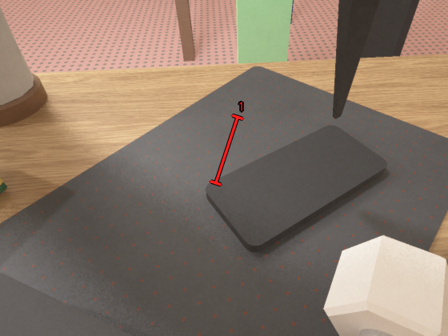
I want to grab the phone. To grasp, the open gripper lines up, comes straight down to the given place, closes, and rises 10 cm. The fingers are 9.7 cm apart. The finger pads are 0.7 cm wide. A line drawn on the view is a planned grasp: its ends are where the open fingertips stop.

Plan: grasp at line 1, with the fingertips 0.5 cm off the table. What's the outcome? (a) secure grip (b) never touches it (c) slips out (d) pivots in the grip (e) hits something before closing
e
